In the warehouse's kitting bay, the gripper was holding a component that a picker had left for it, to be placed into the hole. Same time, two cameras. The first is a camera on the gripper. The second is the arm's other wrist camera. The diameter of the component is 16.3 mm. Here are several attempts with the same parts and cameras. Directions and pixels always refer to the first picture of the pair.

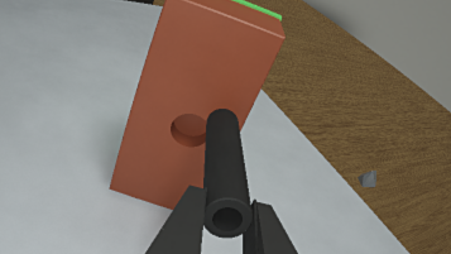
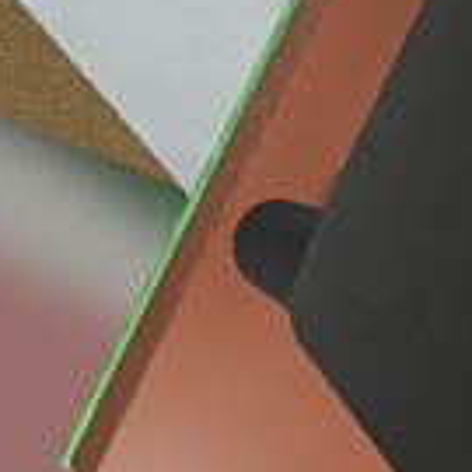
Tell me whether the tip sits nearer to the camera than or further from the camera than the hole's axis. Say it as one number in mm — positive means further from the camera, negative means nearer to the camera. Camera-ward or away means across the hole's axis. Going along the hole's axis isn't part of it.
-9
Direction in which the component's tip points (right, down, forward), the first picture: [-0.05, -0.34, 0.94]

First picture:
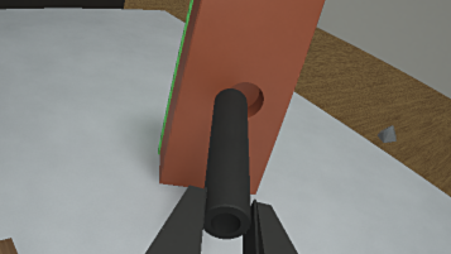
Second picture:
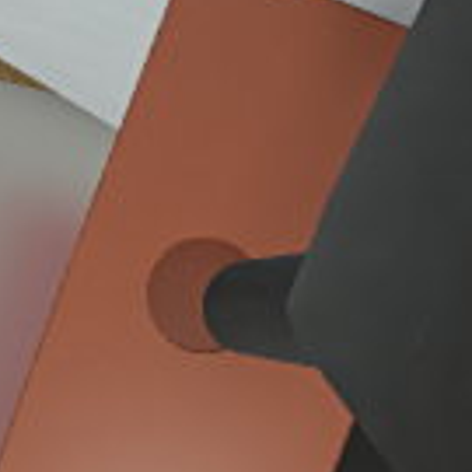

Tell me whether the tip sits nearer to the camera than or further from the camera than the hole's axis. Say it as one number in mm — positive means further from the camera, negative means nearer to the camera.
-4
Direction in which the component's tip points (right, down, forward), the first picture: [0.01, -0.49, 0.87]
